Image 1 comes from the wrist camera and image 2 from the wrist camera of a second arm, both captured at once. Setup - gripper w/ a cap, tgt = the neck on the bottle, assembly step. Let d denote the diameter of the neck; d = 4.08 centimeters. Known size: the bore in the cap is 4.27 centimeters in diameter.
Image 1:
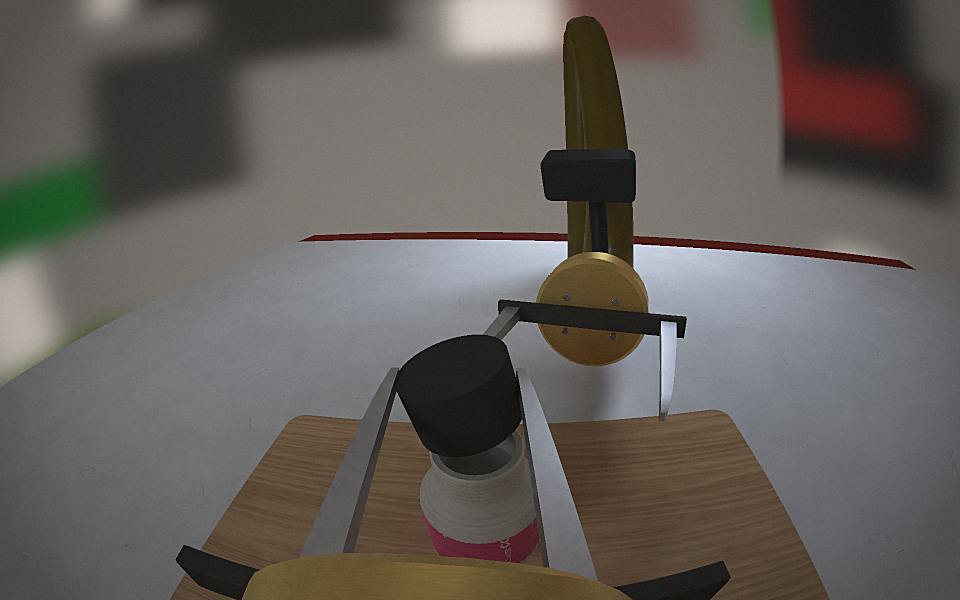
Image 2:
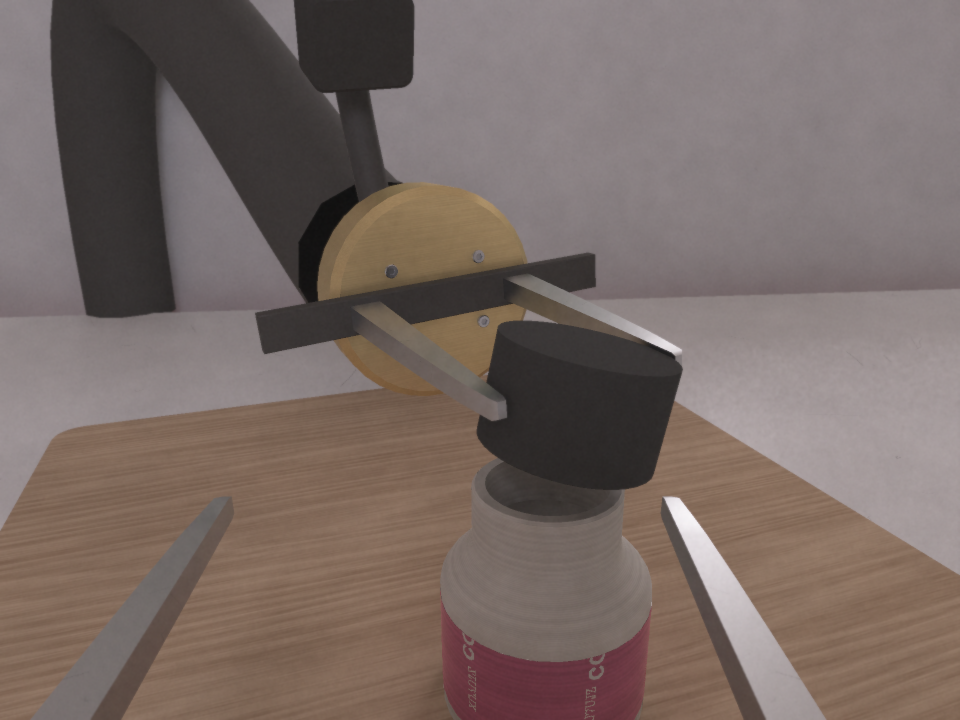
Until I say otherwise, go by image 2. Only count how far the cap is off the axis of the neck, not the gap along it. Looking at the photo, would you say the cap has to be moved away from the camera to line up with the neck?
Yes
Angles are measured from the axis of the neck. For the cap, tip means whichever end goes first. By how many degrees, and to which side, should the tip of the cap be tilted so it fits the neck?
11° to the right
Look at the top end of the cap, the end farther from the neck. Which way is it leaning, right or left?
Right
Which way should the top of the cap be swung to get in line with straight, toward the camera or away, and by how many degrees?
Toward the camera, 6°
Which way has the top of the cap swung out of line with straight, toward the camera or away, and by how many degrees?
Away from the camera, 6°
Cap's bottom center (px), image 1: (470,418)
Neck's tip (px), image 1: (476,446)
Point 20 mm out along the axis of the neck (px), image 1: (473,411)
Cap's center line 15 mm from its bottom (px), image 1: (459,390)
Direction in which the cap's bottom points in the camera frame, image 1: [0.28, 0.90, 0.33]
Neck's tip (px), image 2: (547,482)
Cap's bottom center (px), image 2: (564,448)
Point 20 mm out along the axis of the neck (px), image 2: (549,413)
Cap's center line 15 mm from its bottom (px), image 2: (577,393)
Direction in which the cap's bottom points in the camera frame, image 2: [-0.19, 0.95, 0.25]
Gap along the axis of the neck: 12.0 mm
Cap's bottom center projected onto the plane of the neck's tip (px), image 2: (562,490)
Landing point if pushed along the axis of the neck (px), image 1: (472,438)
